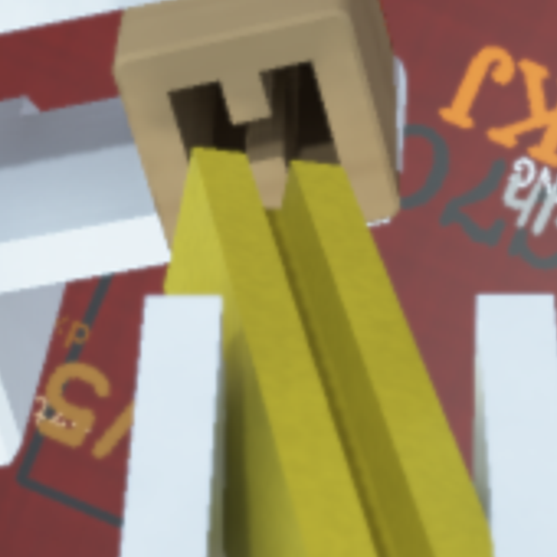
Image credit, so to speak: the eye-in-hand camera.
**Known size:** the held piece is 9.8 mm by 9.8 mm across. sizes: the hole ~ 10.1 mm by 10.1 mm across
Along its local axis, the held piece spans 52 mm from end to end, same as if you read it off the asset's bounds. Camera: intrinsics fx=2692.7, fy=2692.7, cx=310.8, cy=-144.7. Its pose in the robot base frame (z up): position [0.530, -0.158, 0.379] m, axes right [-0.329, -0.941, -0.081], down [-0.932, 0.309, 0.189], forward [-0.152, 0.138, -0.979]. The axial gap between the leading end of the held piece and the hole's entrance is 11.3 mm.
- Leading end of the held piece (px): (253, 225)
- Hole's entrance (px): (257, 140)
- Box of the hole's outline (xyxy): [171, 60, 343, 218]
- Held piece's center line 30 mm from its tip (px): (327, 463)
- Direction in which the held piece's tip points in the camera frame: [-0.15, -0.29, 0.94]
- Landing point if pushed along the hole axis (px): (258, 141)
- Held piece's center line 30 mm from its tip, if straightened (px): (235, 508)
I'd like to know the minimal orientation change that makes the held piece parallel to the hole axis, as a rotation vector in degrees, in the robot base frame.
[-10, -1, -2]
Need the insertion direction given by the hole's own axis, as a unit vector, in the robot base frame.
[0.21, 0.00, -0.98]
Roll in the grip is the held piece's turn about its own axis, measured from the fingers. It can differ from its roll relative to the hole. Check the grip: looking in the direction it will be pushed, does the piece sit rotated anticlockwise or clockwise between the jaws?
It sits rotated clockwise between the jaws.
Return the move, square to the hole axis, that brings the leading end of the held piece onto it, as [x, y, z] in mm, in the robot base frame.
[0.1, 0.0, 0.0]
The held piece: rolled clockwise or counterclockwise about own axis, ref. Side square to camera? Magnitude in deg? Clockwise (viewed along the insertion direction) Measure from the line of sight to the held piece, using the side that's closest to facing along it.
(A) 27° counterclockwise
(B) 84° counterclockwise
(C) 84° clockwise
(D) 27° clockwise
D
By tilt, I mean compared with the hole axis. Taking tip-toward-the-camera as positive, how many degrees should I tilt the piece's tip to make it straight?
5 degrees
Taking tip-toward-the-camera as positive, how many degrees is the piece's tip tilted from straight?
-5 degrees
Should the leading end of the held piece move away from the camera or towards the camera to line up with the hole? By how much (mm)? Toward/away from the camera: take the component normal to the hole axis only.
0 mm
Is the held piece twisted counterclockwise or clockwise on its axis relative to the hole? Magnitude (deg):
Clockwise, 26°
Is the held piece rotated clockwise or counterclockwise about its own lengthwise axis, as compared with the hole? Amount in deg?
Clockwise, 26°
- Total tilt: 11°
